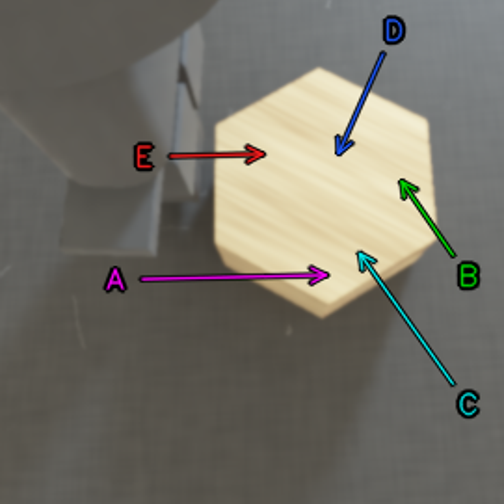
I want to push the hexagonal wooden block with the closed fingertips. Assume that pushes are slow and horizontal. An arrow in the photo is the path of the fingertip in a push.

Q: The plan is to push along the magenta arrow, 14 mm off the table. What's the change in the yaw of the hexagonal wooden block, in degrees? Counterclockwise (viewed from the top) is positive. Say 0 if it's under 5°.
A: 30
